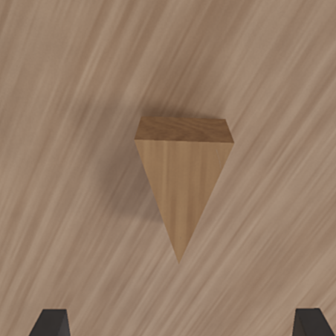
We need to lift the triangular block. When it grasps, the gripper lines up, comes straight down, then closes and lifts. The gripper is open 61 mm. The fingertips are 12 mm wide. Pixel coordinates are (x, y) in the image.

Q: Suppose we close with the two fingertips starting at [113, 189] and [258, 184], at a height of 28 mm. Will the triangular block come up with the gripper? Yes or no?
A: Yes
